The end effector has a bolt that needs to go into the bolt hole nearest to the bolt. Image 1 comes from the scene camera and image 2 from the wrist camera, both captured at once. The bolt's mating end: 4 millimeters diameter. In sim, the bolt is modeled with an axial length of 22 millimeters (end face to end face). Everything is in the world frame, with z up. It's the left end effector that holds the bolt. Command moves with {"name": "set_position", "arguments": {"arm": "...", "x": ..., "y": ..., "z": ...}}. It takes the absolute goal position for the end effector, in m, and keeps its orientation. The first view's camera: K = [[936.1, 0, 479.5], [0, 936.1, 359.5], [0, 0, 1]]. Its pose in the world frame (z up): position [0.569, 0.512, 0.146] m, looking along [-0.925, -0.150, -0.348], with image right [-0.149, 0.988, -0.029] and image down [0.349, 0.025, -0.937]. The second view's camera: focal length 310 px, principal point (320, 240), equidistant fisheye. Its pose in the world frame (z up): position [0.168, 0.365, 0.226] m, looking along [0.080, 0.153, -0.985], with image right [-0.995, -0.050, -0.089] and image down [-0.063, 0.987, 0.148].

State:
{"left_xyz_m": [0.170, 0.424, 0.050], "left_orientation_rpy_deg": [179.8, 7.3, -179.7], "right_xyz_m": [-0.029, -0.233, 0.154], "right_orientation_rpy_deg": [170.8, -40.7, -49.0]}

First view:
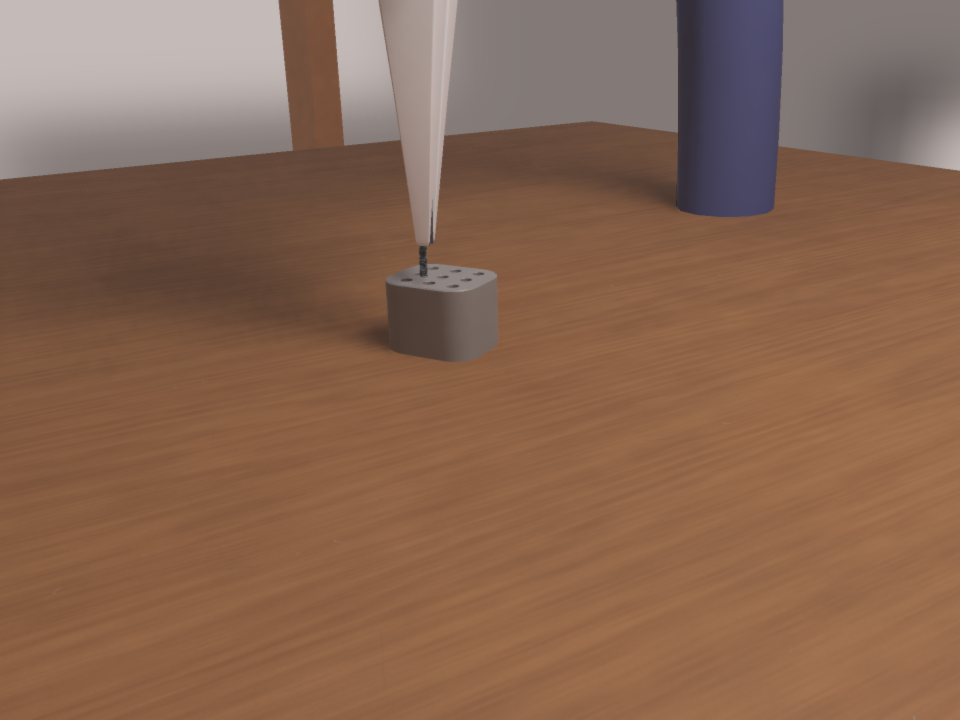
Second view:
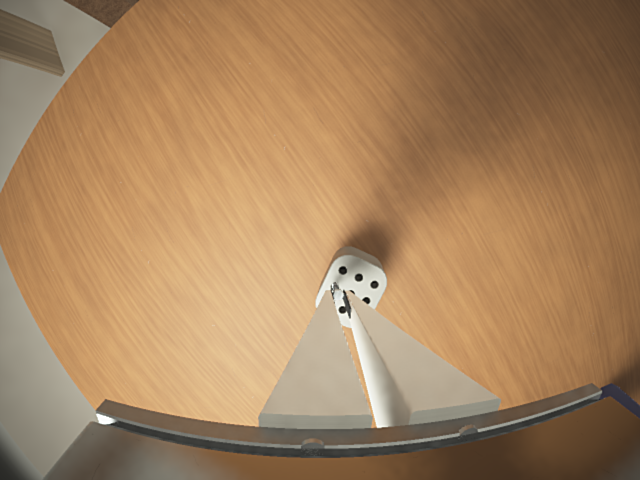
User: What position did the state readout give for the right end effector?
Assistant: [-0.029, -0.233, 0.154]

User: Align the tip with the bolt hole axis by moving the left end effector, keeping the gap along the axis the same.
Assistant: {"name": "set_position", "arguments": {"arm": "left", "x": 0.170, "y": 0.426, "z": 0.050}}

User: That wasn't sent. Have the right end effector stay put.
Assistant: {"name": "set_position", "arguments": {"arm": "right", "x": -0.029, "y": -0.233, "z": 0.154}}
